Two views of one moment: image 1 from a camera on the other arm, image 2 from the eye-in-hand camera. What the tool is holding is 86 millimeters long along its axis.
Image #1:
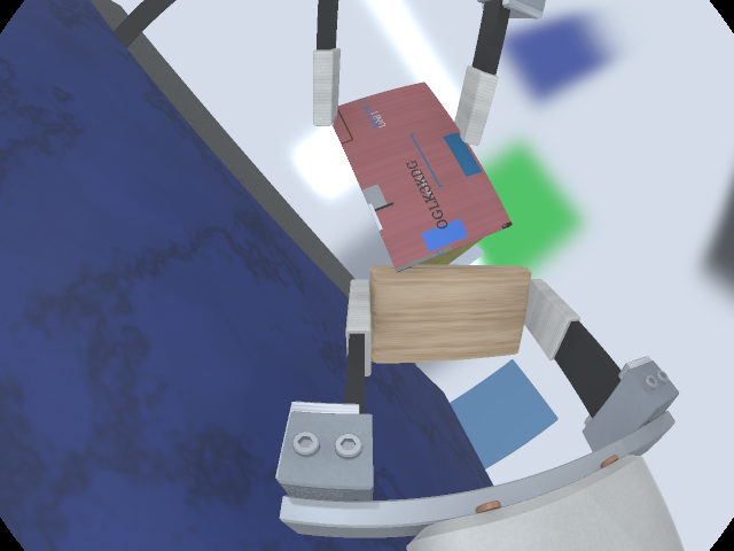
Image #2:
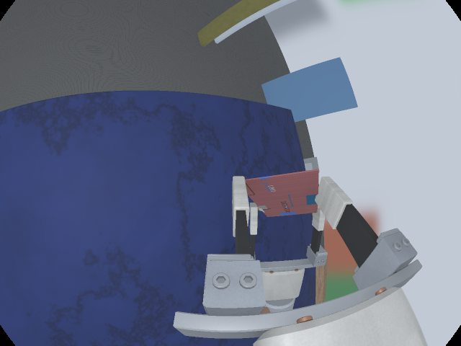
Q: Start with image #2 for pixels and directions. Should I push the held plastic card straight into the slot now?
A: Not yet. Swing the held plastic card's back end 17 deg toward the bottom of the picture and 25 deg further from the camera, pivoting on its leading end. Shift the held plastic card 0.0089 m toward the top of the picture and 0.0011 m nearer to the camera. Then guide it straight in.
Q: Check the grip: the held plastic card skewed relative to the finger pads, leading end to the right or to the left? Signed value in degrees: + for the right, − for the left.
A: 26
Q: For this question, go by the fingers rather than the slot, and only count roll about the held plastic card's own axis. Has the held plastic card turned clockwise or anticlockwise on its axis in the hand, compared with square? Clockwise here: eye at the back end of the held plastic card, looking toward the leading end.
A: clockwise
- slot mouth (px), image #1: (451, 268)
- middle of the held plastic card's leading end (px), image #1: (459, 247)
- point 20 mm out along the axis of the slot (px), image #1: (453, 221)
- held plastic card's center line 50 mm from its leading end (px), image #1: (408, 145)
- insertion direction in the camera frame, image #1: [0.00, 0.98, 0.21]
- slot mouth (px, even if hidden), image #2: (289, 206)
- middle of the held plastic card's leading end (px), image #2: (292, 214)
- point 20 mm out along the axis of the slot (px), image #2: (294, 206)
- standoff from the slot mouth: 0.0100 m
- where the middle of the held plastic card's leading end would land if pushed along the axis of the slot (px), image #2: (289, 214)
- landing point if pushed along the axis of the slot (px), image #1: (457, 272)
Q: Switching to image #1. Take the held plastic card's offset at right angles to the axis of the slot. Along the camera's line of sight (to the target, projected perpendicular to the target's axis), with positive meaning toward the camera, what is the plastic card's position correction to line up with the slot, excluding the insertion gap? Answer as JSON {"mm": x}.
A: {"mm": -8.5}
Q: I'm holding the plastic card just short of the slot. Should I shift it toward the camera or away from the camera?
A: I should shift it away from the camera.
